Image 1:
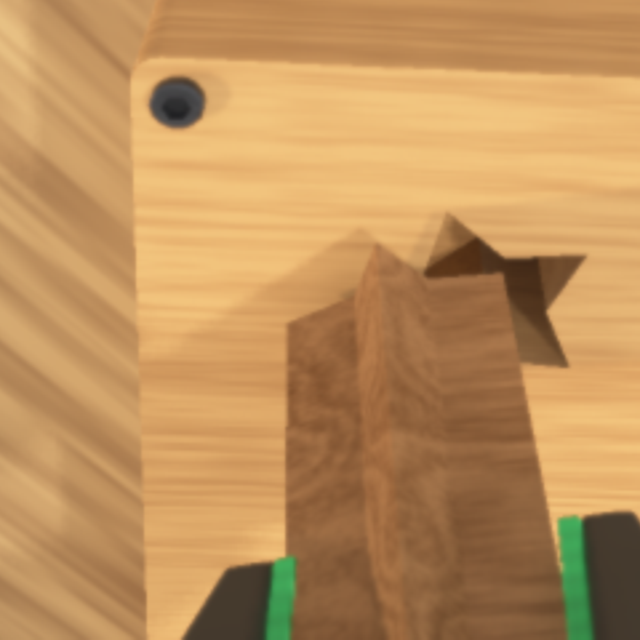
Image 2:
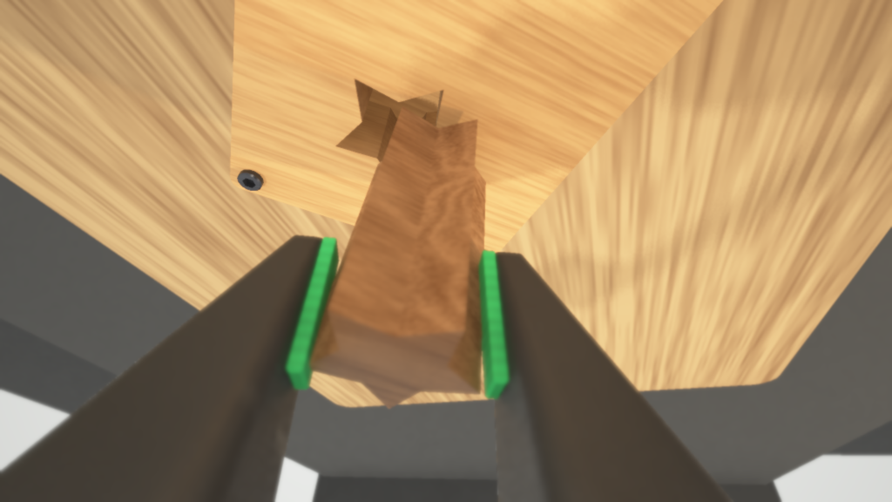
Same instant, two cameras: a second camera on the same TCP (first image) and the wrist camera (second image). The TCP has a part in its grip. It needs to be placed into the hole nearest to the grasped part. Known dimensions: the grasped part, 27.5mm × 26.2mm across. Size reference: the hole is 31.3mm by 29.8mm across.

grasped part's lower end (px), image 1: [402, 322]
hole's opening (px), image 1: [476, 309]
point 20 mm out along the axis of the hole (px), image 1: [489, 440]
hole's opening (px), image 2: [398, 136]
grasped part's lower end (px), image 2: [434, 157]
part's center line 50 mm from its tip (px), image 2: [399, 330]
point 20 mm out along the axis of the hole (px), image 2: [385, 192]
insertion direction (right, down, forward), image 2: [0.05, -0.77, 0.64]
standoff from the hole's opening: 3 mm
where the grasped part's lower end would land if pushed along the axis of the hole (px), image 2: [434, 151]
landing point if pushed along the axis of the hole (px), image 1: [402, 307]

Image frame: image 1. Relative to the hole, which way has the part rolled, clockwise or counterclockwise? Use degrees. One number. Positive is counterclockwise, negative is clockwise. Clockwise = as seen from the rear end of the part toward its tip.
-1

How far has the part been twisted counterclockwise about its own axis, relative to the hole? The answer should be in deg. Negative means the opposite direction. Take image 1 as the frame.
-1

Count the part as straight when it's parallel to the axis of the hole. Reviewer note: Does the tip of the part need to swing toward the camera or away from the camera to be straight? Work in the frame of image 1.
The tip needs to swing 5° away from the camera.

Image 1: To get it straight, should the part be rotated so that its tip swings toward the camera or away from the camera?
Away from the camera

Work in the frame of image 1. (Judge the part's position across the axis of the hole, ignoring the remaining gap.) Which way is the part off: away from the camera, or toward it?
toward

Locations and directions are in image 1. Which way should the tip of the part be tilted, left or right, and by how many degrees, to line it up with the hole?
Right, 3 degrees

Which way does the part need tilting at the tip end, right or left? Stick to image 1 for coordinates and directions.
Right

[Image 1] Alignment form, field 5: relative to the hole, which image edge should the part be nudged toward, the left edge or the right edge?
Right edge

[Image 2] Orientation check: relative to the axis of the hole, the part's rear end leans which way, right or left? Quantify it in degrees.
left, 3°

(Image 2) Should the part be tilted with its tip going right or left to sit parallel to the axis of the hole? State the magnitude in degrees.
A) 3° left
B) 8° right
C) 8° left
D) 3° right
A
